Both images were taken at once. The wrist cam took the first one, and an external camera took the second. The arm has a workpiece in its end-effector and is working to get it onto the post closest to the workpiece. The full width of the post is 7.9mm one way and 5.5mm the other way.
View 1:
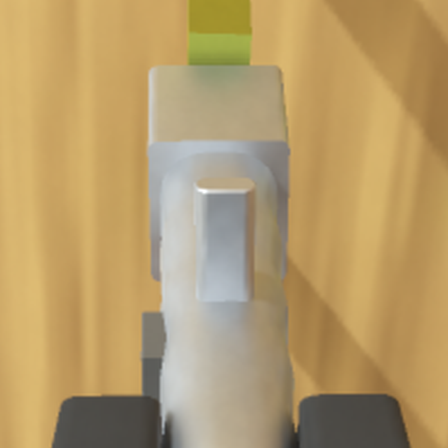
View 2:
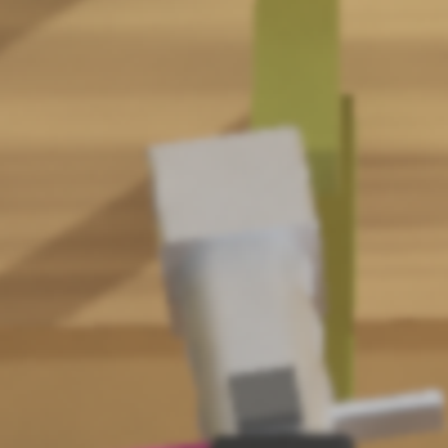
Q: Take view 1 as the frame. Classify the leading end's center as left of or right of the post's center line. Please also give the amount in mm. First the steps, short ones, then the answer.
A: Leading end at (215,133), post at (218,70)
Gap along the axis ≈ 1.1 mm
Pushed straight on, it lands at (215,125)
Its miss has a component of 4.4 px left
Scale that way ≈ 11.16 px/mm
Offset = 4.4 / 11.16 = 0.4 mm
Answer: Left, 0.4 mm

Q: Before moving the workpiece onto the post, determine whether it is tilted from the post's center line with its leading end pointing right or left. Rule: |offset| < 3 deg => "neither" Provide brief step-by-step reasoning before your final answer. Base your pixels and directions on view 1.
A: Leading end at (215,133)
30 mm back along its center line: (224,330)
If it were straight, that would be at (220,367)
The difference has a component of 4.6 px right
At about 12.8 px/mm, that's 4.6 / 12.8 = 0.4 mm
Its rear end leans asin(0.4 / 30) = 1° that way, so its leading end points left
Answer: neither

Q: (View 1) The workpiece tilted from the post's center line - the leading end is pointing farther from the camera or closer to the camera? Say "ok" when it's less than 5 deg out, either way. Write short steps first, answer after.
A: If it were straight, the workpiece would be seen about 38° from end-on
It's seen about 30° from end-on
Its rear end leans 38 - 30 = 8° closer to the camera, so its leading end points farther from the camera
Answer: Farther

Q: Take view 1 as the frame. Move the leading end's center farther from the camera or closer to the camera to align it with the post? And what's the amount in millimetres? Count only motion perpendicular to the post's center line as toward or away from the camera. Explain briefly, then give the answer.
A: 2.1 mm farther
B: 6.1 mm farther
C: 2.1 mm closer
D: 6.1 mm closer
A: View 1: leading end at (215,133), post at (218,70)
View 2: leading end at (227,182), post at (295,173)
Let g be the gap along the axis, d the offset away from view 1's camera, and s the offset to the right in view 1
s ≈ -0.4 mm
In view 1 it looks 5.6 mm out along the axis: 0.59 g + 0.81 d = 5.6
In view 2 it looks -6.1 mm across the axis (right is positive): -0.99 d + 0.11 s = -6.1
Solving: g = 1.1 mm, d = 6.1 mm
Answer: D
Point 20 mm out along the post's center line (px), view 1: (222,217)
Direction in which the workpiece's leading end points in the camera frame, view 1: [-0.05, -0.60, 0.80]
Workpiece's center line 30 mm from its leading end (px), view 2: (265,410)
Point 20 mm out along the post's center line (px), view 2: (292,323)
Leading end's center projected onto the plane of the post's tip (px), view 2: (228,174)
